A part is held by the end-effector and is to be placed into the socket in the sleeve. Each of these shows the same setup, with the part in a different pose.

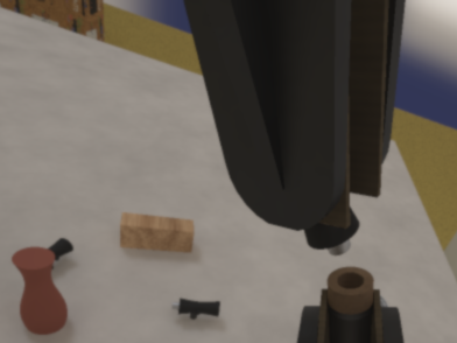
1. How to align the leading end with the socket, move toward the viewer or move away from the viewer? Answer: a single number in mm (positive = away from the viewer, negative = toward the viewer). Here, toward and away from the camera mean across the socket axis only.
-4
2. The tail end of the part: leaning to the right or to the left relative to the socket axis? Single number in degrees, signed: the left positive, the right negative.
19
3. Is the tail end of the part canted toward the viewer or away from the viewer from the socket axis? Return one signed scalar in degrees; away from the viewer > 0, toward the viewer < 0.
-2

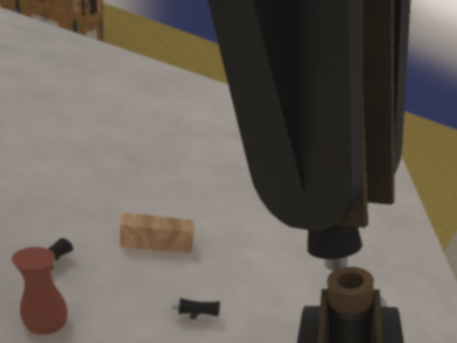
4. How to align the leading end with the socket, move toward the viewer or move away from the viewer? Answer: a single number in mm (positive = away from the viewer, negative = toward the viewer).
-2
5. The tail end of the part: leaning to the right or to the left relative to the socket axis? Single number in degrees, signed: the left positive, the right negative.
4
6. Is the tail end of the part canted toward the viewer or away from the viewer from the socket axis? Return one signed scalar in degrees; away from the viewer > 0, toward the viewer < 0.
7

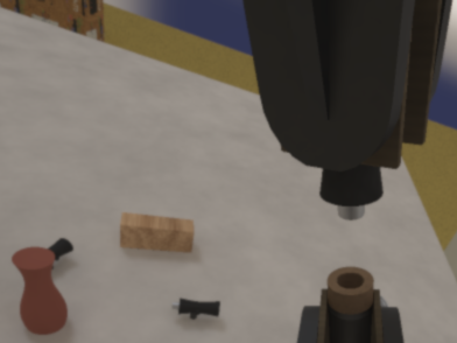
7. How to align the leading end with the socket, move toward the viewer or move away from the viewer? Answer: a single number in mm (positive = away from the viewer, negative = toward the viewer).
0
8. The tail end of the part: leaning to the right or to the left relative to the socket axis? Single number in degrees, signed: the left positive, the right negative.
0
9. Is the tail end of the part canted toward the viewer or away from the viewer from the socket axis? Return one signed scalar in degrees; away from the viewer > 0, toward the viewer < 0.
0

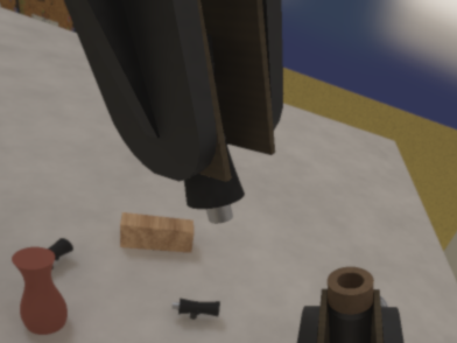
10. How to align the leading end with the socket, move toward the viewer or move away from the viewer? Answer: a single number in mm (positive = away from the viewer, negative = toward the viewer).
-10
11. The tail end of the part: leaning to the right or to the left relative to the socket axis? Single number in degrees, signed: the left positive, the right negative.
2
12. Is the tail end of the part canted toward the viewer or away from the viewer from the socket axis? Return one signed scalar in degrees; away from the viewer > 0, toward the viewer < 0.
6

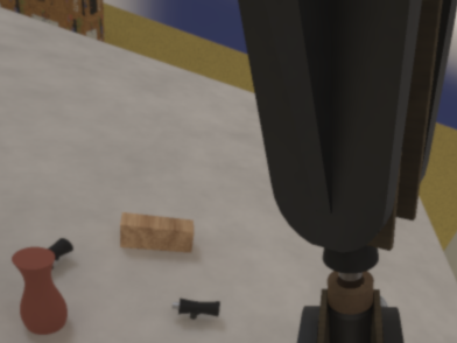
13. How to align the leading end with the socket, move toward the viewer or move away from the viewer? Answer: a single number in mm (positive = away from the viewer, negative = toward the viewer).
0
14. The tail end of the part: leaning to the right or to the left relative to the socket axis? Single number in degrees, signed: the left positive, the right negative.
0
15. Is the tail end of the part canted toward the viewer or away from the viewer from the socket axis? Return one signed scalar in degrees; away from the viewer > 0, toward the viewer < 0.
0

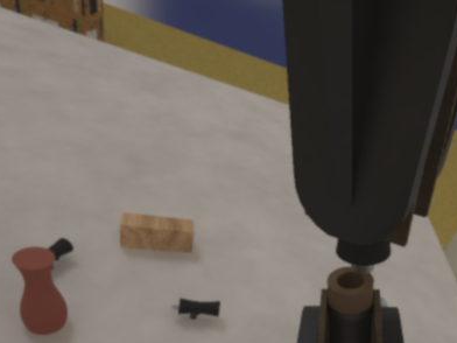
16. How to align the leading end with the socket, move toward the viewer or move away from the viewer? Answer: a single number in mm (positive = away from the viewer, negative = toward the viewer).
-3
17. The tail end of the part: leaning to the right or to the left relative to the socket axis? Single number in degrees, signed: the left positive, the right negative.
-1
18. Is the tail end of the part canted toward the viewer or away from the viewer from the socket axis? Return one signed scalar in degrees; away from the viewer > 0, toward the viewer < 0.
1

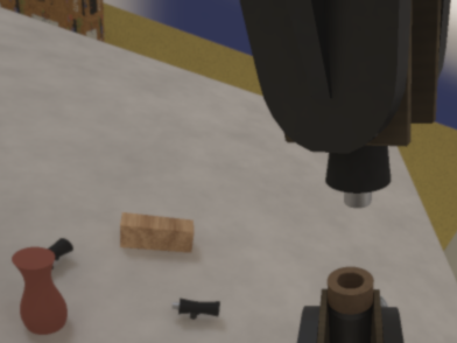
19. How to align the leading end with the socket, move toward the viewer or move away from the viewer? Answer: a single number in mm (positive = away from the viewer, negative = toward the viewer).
1
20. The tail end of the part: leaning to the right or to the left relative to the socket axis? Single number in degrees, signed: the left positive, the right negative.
0
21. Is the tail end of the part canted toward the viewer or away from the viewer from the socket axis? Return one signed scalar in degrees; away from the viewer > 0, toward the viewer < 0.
0

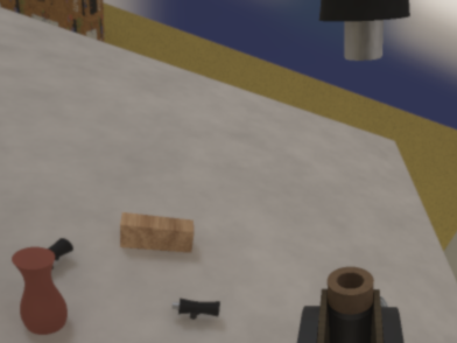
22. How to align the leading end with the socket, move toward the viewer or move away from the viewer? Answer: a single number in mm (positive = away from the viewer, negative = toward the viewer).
6
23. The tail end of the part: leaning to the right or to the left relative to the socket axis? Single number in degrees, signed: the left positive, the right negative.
0
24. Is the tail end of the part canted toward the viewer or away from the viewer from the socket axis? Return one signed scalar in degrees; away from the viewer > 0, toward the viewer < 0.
0
